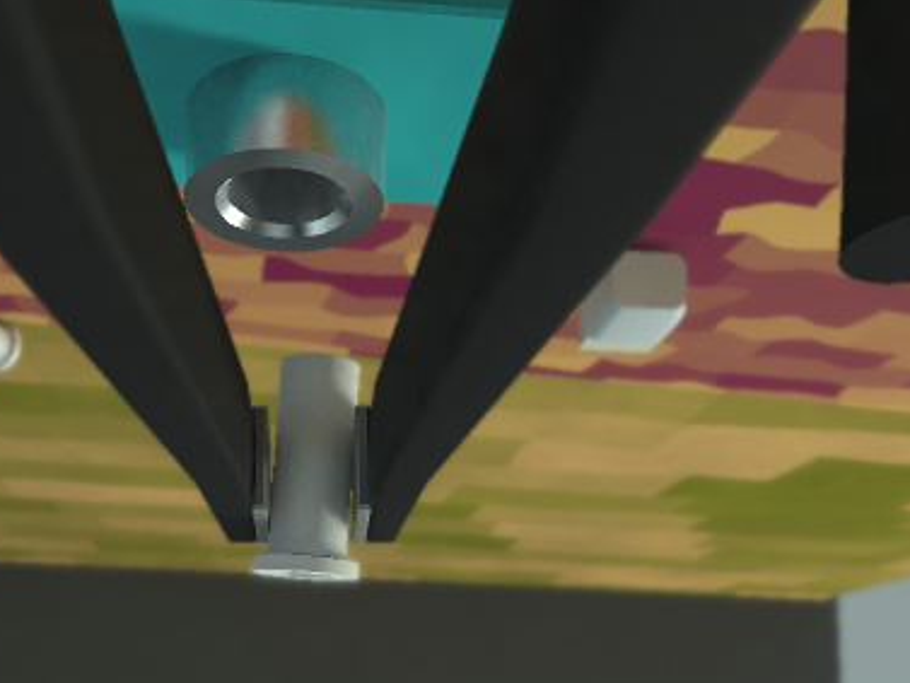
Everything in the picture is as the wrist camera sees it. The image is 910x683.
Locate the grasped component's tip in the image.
(320, 365)

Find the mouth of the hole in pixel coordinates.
(283, 205)

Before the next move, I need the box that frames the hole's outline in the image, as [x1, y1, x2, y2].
[225, 173, 341, 233]

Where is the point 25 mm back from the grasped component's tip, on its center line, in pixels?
(306, 549)

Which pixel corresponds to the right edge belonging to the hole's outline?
(341, 207)

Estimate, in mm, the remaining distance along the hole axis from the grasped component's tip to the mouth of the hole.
11.8 mm

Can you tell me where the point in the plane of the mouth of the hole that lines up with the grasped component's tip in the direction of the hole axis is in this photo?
(322, 281)

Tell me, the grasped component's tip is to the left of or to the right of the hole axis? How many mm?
right, 5.3 mm

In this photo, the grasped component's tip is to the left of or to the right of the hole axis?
right

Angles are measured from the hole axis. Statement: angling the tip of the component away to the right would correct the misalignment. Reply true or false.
false

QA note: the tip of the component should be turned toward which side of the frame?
Left

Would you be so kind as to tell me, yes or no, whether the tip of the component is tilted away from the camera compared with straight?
No

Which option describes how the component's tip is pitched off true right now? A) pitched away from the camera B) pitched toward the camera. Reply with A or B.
B

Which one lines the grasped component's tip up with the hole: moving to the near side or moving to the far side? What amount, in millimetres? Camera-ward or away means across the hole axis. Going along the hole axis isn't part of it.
near side, 20.0 mm

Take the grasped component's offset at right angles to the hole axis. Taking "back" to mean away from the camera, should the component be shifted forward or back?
forward
